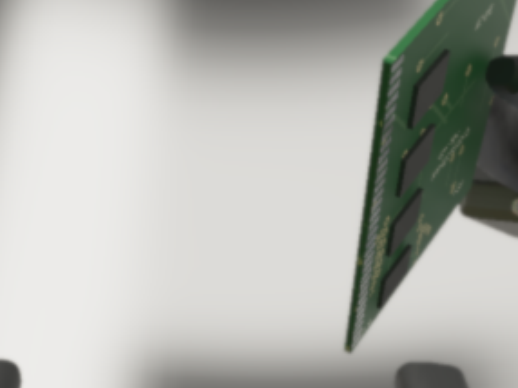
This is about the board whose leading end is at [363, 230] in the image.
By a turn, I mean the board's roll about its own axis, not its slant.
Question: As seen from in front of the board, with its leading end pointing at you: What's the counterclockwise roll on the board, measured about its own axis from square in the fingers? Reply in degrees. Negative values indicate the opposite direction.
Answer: -17
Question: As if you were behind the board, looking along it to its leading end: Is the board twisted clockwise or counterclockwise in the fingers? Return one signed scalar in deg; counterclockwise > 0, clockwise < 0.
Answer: 17
